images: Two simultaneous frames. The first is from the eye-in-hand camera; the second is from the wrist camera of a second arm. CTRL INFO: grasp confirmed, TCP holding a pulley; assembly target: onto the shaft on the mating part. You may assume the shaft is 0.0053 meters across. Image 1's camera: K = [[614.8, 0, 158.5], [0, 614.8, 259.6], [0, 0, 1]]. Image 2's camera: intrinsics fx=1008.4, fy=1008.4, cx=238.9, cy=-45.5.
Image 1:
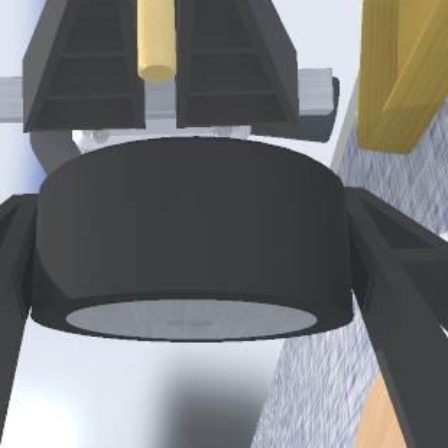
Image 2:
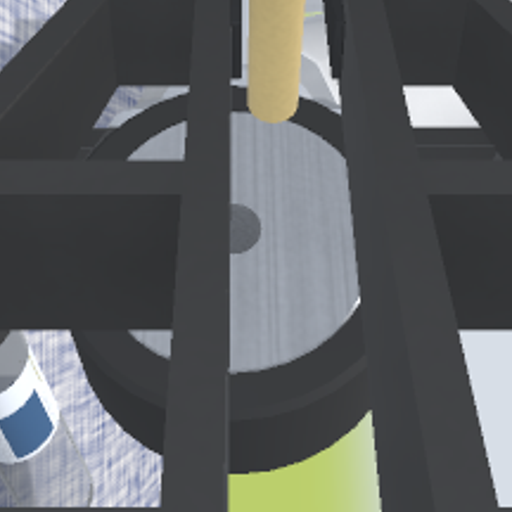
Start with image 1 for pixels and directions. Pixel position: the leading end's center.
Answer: (190, 200)
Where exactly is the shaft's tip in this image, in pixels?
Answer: (157, 74)
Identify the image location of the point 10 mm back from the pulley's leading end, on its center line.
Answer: (190, 270)
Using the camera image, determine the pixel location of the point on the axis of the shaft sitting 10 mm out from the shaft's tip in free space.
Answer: (158, 141)
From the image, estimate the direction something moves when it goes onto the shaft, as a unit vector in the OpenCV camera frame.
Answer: [-0.02, -0.96, 0.26]
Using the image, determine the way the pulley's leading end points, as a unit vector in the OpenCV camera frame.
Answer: [0.01, -0.97, 0.25]
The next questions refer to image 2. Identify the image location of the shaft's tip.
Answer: (272, 103)
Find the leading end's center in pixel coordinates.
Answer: (233, 228)
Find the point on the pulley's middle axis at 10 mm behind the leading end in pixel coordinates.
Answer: (236, 270)
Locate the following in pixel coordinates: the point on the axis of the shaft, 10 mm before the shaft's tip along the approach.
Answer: (270, 155)
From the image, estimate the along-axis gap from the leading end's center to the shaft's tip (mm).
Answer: 16
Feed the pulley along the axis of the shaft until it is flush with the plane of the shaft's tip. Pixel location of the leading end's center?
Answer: (233, 149)
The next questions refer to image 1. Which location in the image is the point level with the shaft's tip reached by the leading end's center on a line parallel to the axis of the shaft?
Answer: (186, 94)
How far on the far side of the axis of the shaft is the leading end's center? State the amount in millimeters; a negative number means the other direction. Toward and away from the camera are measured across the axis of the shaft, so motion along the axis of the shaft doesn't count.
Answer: 6
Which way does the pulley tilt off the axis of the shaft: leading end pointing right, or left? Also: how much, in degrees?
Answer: 2 degrees right
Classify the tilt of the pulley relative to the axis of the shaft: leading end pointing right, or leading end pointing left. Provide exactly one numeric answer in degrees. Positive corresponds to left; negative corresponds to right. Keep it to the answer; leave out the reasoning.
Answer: -2
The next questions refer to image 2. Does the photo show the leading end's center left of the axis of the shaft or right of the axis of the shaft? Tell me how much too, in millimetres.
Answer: 4 mm left
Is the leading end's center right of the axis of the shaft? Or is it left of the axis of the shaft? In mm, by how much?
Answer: 4 mm left
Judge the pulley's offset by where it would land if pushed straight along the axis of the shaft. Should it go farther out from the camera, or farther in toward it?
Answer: Farther out from the camera, 6 mm.
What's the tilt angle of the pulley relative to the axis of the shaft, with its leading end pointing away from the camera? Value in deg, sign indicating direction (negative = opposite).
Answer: 0
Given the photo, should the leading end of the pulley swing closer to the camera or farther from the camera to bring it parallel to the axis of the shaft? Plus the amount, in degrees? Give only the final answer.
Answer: 0 degrees
